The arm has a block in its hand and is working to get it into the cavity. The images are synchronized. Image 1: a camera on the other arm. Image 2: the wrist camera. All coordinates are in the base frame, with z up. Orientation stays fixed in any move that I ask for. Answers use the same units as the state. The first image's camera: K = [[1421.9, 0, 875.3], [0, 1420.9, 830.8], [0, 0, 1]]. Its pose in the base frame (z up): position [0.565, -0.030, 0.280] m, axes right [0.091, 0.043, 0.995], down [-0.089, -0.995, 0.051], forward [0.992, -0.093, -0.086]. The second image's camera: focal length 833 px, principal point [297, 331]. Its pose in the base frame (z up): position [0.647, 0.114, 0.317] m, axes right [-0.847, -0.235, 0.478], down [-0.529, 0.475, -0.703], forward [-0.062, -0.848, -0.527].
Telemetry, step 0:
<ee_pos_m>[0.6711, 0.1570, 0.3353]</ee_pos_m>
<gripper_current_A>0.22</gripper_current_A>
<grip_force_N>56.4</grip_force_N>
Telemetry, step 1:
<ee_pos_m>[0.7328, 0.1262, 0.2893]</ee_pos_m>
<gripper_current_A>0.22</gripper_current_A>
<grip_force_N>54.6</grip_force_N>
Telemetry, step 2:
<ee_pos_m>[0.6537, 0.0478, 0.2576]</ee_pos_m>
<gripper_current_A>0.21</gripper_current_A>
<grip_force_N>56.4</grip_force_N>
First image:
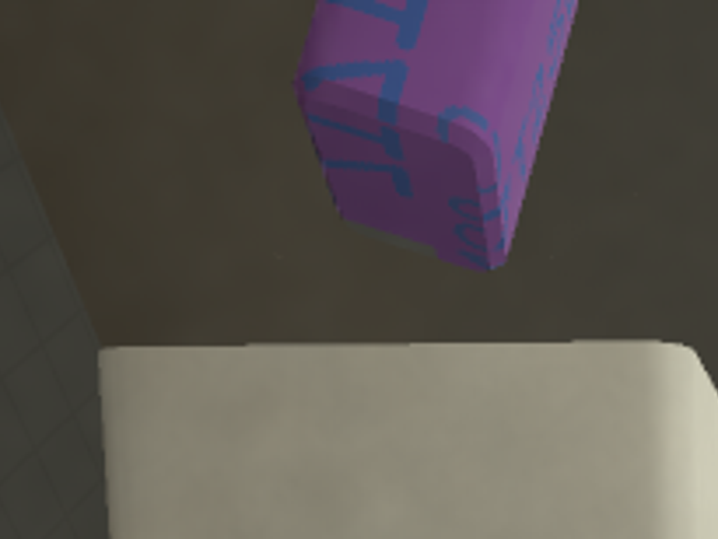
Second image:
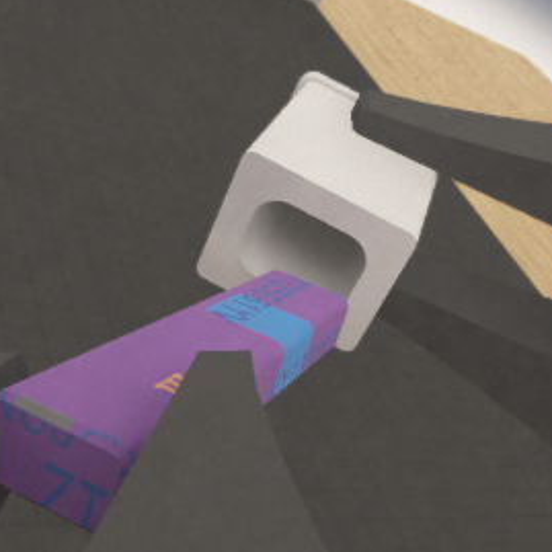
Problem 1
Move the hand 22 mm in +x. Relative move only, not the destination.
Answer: [0.0220, 0.0000, 0.0000]
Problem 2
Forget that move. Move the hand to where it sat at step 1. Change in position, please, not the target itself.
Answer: [0.0791, 0.0784, 0.0317]
